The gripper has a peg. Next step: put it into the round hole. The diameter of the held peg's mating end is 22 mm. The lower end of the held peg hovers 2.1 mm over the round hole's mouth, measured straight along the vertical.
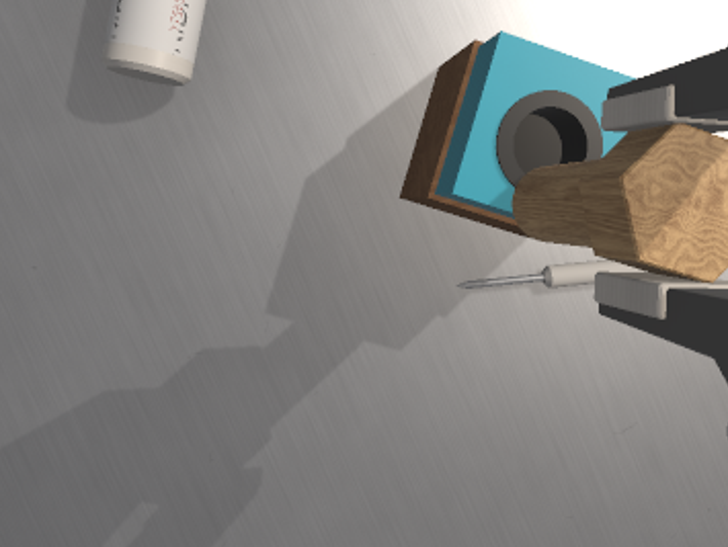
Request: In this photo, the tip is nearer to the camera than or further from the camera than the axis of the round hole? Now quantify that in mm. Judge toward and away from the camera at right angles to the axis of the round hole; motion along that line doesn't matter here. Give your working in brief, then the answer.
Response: Tip at (548, 204), round hole at (550, 145)
Gap along the axis ≈ 2.1 mm
Pushed straight in, it lands at (545, 204)
Its miss has a component of 9.5 px nearer to the camera
Scale that way ≈ 3.28 px/mm
Offset = 9.5 / 3.28 = 2.9 mm
Final answer: nearer, 2.9 mm
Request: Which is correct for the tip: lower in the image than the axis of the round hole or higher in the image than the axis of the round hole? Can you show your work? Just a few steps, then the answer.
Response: Tip at (548, 204), round hole at (550, 145)
Gap along the axis ≈ 2.1 mm
Pushed straight in, it lands at (545, 204)
Its miss has a component of 58.1 px toward the bottom of the picture
Scale that way ≈ 3.43 px/mm
Offset = 58.1 / 3.43 = 16.9 mm
Final answer: lower
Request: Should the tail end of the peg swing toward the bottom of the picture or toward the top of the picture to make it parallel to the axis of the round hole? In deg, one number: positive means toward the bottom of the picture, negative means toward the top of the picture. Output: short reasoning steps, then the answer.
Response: Tip at (548, 204)
50 mm back along its center line: (631, 203)
If it were straight, that would be at (628, 205)
The difference has a component of 1.9 px toward the top of the picture
At about 4.43 px/mm, that's 1.9 / 4.43 = 0.4 mm
Its tail end leans asin(0.4 / 50) = 0° that way
Final answer: 0
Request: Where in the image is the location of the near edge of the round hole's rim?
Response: (513, 148)
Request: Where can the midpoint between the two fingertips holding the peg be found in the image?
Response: (641, 203)
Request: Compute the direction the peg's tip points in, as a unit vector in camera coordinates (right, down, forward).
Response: [-0.17, 0.00, 0.99]
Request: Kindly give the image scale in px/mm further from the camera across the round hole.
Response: 3.3
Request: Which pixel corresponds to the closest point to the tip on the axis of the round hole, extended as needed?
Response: (553, 145)
